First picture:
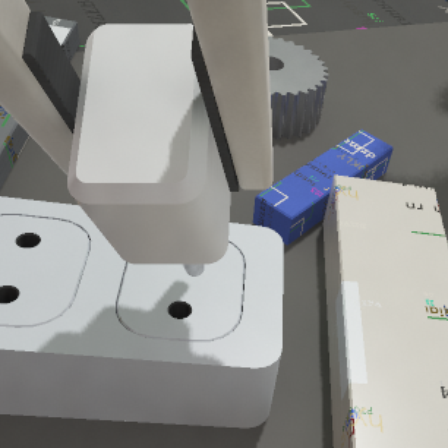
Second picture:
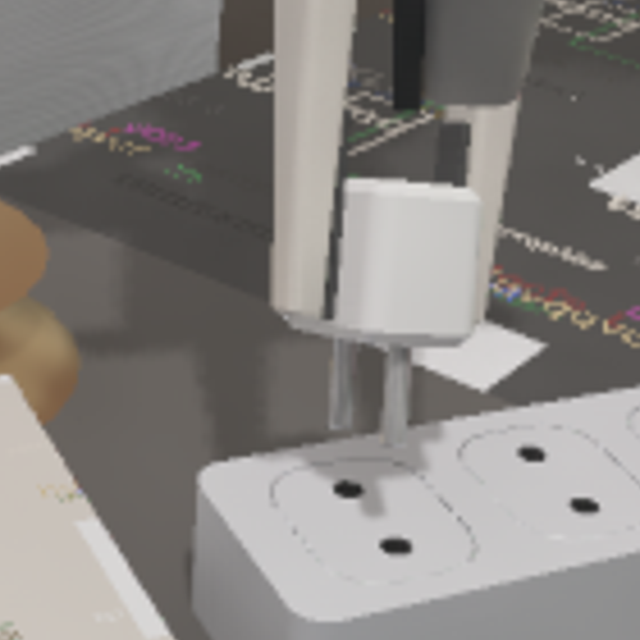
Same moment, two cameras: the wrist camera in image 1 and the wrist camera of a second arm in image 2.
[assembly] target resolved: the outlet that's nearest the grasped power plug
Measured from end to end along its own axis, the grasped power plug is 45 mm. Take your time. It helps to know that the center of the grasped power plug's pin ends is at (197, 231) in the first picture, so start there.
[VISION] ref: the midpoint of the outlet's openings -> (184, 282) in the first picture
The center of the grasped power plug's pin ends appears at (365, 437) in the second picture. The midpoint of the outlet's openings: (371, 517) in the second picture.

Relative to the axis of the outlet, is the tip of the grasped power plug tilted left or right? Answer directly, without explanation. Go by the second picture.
right
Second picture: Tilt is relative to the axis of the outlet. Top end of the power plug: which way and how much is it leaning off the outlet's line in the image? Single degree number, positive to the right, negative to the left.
-3°
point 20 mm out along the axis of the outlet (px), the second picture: (384, 423)
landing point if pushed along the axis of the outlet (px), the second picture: (355, 520)
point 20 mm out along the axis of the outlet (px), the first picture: (182, 222)
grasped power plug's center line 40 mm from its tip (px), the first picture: (147, 118)
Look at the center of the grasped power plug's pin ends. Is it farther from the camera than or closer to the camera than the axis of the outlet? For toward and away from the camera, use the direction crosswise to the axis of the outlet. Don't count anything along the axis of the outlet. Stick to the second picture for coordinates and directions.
closer
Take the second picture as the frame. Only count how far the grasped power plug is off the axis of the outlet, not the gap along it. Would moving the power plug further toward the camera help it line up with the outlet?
No
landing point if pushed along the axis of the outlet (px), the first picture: (197, 283)
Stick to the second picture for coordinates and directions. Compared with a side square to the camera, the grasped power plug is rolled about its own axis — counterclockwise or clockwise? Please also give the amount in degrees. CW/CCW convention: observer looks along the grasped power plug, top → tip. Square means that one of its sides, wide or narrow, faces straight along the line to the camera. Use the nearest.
counterclockwise, 30 degrees
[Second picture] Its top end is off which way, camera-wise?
Away from the camera.
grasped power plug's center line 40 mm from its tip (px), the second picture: (383, 208)
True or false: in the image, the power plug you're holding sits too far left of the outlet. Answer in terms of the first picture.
False
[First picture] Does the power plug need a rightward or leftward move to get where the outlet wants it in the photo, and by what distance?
Leftward, 3.4 mm
